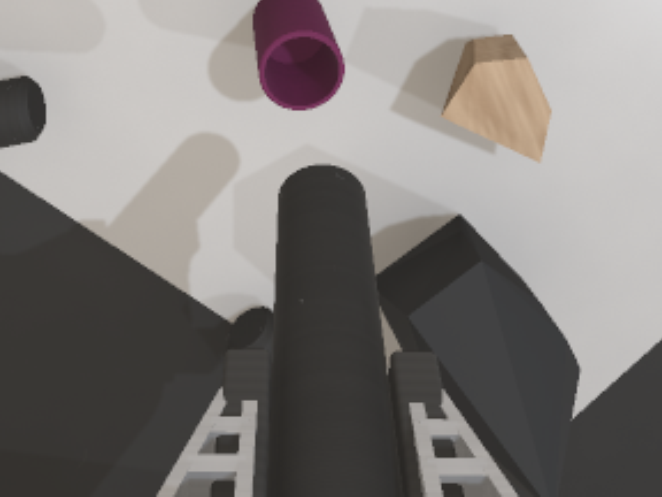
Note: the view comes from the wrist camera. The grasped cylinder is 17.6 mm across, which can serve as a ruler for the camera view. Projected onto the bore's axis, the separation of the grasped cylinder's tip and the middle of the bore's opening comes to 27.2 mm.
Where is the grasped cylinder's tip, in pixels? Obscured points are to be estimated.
[321, 192]
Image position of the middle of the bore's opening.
[302, 72]
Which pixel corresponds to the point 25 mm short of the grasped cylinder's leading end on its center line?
[326, 299]
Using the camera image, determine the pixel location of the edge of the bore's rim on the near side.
[293, 38]
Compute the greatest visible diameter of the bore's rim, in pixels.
76
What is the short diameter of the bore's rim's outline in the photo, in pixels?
68
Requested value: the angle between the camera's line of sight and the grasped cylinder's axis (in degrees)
43
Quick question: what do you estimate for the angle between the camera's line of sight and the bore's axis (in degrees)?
26
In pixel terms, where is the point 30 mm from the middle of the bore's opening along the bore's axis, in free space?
[319, 139]
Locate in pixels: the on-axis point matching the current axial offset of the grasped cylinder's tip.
[317, 132]
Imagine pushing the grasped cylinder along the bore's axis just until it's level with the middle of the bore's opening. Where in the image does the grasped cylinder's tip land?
[305, 123]
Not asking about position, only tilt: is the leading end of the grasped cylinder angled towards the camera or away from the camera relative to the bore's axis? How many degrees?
6 degrees towards
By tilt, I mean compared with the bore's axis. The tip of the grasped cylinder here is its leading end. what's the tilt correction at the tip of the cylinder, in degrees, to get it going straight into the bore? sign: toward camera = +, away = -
-6°
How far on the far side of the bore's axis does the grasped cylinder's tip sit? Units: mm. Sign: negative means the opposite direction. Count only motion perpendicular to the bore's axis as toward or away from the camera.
13
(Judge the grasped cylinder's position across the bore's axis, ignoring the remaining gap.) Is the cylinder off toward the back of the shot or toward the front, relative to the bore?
Toward the back
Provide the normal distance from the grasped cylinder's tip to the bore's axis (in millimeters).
14
